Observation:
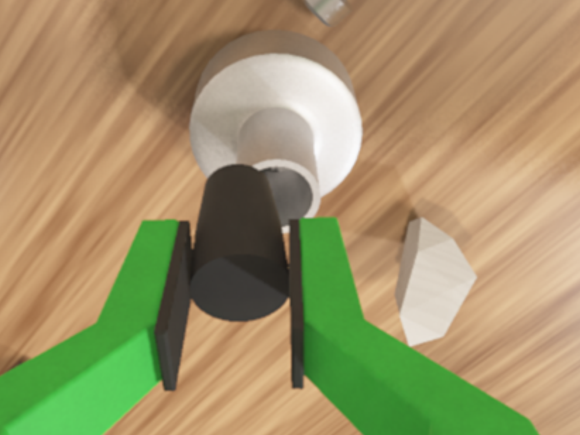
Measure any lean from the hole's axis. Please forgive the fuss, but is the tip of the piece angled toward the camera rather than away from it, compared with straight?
Yes

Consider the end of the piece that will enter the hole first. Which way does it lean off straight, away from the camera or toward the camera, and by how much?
Toward the camera, 8°

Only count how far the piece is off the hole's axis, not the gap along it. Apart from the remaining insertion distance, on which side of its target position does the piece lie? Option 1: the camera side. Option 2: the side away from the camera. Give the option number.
1

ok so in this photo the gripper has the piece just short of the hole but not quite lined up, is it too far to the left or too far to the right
too far to the left

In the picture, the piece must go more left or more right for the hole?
More right

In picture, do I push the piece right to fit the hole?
Yes

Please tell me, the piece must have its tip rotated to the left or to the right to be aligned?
To the right.

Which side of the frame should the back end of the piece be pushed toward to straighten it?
Left

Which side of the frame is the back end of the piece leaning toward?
Right
